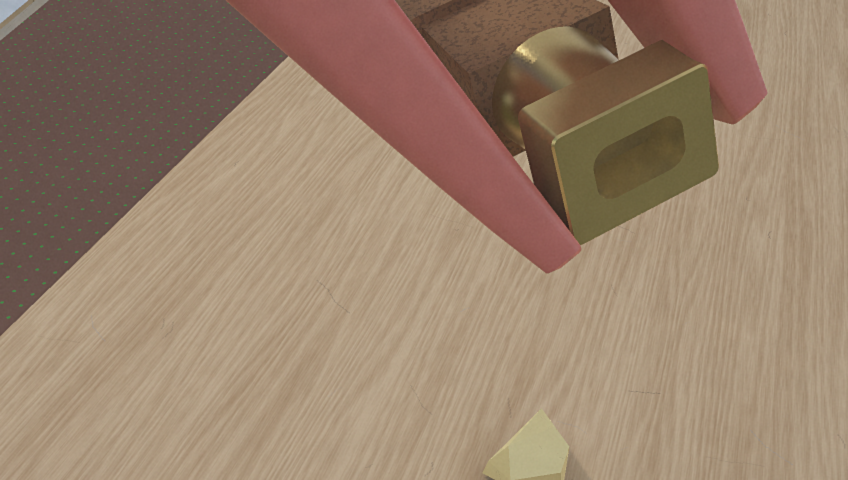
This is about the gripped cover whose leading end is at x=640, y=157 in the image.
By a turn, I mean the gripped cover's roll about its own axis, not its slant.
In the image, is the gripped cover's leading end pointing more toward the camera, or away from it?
Toward

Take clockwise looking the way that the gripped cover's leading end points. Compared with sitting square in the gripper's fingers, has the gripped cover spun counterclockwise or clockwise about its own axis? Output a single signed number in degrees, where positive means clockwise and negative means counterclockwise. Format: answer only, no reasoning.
-17.0

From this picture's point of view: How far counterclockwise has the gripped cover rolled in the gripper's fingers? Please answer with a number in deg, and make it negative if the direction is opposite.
-17.0
